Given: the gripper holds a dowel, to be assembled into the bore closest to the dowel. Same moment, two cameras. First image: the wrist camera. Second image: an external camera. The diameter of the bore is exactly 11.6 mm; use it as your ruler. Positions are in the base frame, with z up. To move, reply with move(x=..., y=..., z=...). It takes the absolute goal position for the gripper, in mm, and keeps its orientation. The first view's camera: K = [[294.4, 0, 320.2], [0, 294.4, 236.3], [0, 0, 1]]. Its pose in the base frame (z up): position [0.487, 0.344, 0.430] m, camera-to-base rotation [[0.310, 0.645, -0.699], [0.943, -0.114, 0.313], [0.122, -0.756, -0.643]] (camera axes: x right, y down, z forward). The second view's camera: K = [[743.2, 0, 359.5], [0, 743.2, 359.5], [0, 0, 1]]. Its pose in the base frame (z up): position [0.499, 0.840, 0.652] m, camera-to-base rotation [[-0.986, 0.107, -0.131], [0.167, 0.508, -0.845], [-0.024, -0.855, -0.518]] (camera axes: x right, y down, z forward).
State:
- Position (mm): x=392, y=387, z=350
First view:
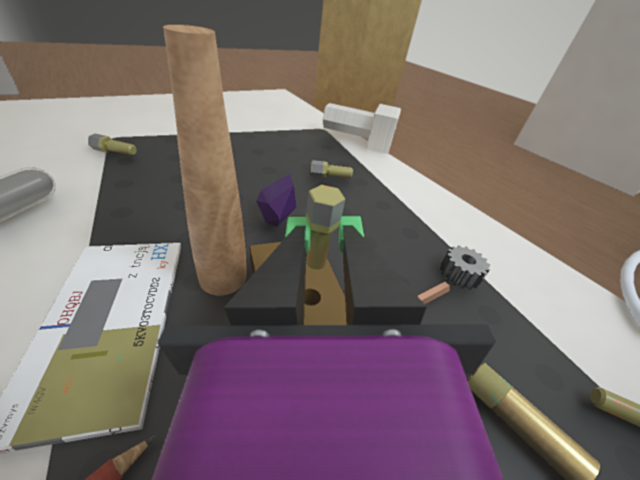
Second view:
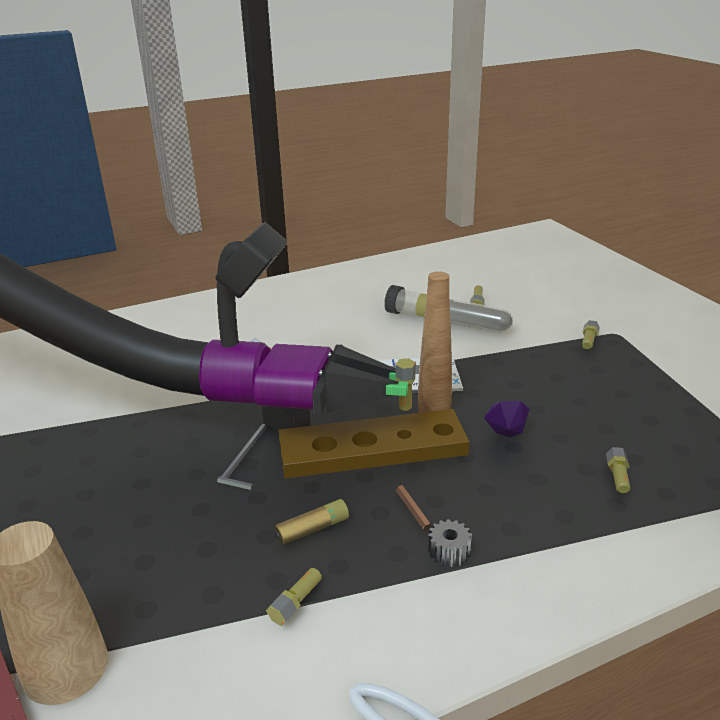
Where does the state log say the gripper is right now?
x=392, y=387, z=350

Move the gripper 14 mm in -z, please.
move(x=392, y=387, z=336)
